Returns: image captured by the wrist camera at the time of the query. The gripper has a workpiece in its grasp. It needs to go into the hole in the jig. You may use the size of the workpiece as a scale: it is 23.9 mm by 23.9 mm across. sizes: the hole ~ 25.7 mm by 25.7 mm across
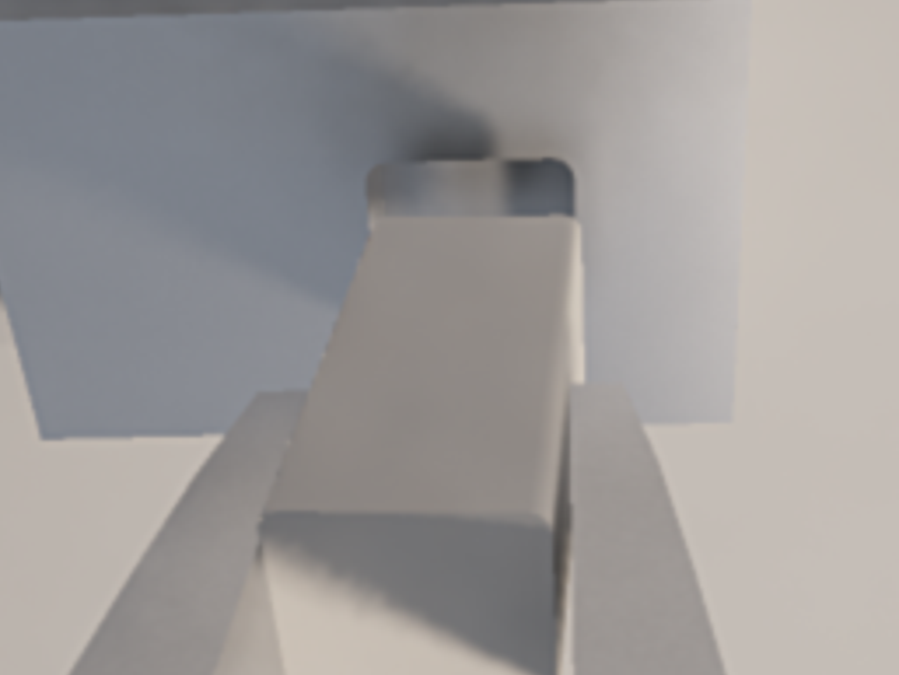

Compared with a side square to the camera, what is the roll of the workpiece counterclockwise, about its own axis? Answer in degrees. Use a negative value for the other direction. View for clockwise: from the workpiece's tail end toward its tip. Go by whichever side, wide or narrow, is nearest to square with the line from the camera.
14
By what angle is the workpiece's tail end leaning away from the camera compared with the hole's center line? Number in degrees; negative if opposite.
2
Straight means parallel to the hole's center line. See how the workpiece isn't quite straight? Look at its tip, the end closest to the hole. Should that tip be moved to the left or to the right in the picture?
Left
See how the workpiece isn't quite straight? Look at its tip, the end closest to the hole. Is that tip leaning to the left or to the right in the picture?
Right
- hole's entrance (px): (474,259)
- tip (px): (481,311)
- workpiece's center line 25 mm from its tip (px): (457,422)
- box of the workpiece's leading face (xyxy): [370, 215, 584, 399]
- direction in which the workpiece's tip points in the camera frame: [0.06, -0.58, 0.81]
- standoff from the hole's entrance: 14.7 mm
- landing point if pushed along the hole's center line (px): (486,261)
